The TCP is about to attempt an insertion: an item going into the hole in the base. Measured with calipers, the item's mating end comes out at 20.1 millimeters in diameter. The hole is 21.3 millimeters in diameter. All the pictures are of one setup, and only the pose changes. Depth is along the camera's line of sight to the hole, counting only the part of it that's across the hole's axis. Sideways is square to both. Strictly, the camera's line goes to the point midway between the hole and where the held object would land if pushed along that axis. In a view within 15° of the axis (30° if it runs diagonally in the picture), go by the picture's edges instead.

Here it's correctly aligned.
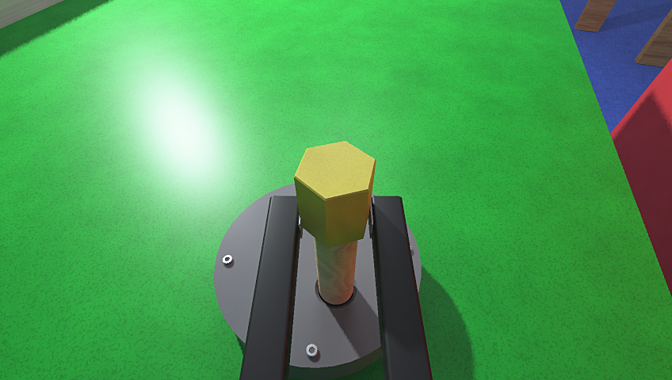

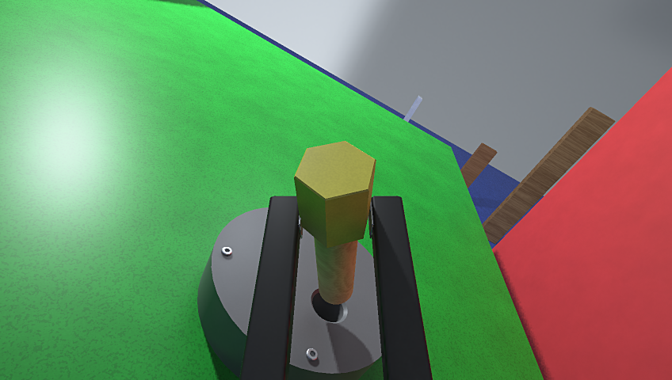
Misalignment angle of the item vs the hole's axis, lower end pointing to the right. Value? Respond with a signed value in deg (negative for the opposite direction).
13.8

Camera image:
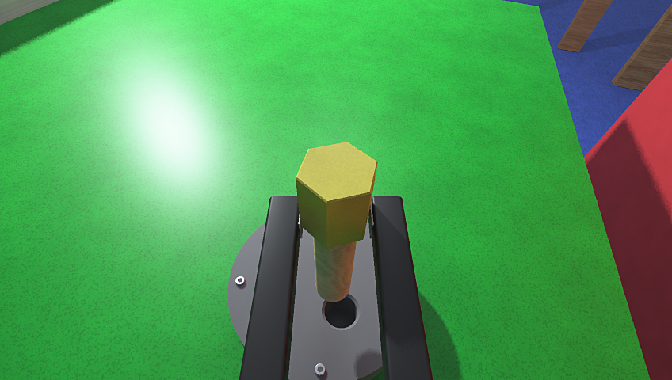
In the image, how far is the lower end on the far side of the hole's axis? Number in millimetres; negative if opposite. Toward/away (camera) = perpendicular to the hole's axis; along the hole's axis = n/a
3.9
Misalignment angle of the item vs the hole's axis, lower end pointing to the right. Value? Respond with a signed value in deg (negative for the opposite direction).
2.1

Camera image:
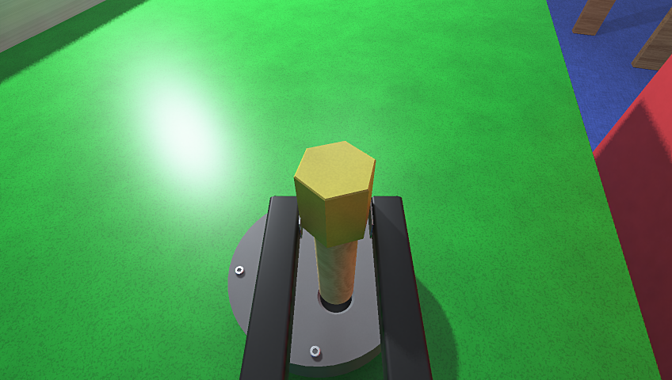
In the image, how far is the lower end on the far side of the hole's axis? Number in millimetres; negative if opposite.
-6.3
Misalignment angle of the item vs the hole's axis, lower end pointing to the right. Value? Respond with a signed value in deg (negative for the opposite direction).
0.1

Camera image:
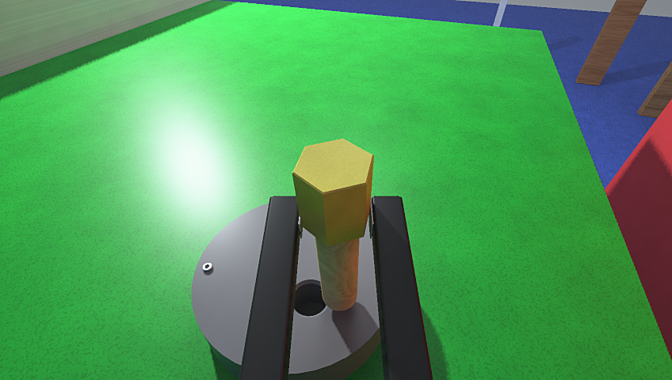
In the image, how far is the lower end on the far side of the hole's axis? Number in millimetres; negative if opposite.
-2.4
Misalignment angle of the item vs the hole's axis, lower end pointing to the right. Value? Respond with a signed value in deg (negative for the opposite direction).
2.1

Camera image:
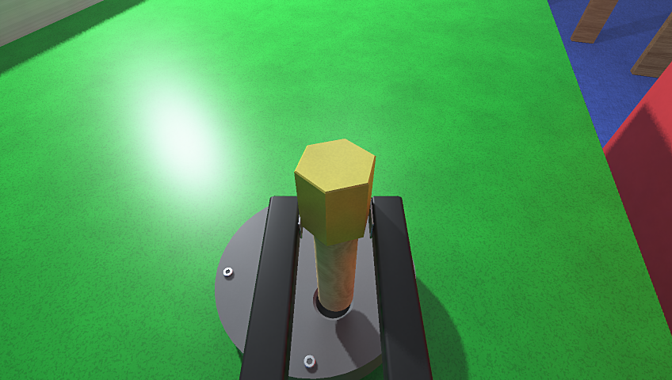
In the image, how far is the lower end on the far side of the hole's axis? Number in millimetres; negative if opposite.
-1.5
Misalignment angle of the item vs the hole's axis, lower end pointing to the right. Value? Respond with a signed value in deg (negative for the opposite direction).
-0.1

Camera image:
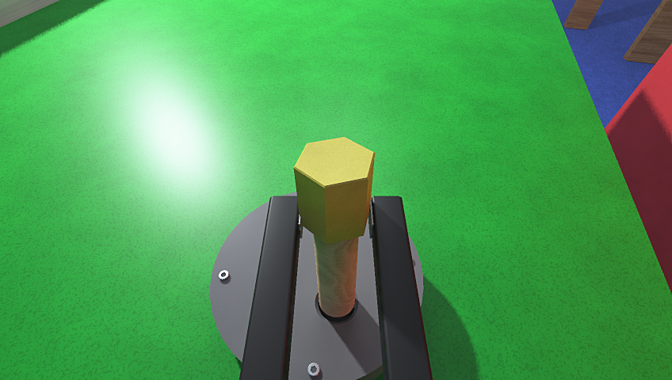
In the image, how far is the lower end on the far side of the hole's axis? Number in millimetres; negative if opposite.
0.5
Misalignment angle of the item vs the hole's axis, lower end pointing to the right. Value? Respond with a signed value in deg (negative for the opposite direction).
0.5
